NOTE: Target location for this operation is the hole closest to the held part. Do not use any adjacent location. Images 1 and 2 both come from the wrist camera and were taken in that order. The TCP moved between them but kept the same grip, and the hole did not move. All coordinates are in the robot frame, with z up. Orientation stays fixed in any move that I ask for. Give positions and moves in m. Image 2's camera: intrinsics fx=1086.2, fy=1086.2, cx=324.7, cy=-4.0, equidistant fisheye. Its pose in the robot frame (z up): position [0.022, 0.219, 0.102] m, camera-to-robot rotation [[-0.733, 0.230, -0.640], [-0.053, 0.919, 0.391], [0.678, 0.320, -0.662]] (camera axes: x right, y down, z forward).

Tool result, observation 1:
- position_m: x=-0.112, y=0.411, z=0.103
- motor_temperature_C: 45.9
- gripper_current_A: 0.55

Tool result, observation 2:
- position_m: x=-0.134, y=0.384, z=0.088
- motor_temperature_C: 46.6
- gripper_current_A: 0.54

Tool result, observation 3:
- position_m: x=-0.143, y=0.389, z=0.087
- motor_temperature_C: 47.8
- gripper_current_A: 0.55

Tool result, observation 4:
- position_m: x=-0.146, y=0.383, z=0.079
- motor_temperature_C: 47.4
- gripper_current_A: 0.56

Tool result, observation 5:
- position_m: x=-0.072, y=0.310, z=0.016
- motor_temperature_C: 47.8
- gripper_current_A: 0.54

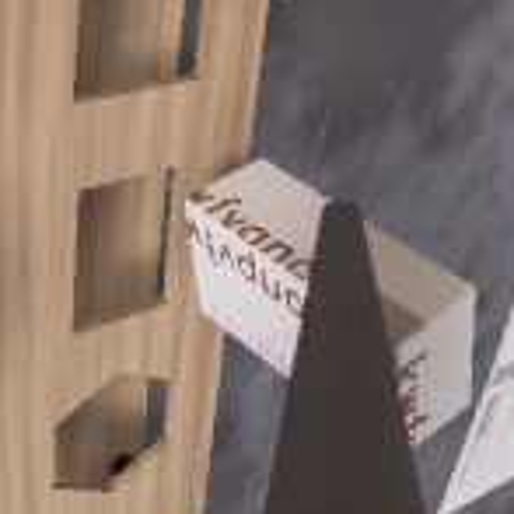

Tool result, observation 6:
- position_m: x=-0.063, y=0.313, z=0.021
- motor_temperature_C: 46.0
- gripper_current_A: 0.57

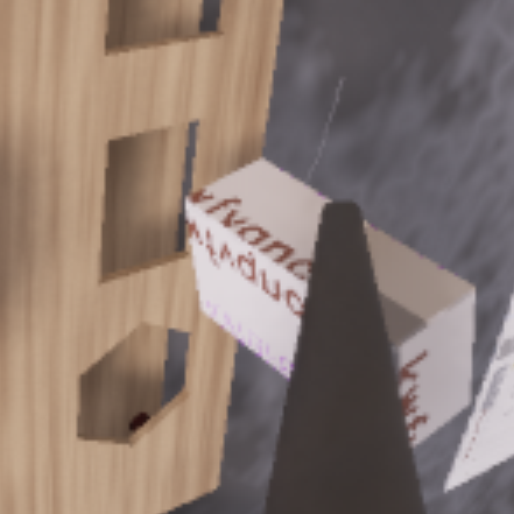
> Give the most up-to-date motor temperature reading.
46.0 C

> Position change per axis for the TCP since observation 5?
x=0.009, y=0.003, z=0.005

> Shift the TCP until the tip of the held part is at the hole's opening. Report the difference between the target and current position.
x=0.004, y=0.000, z=-0.014
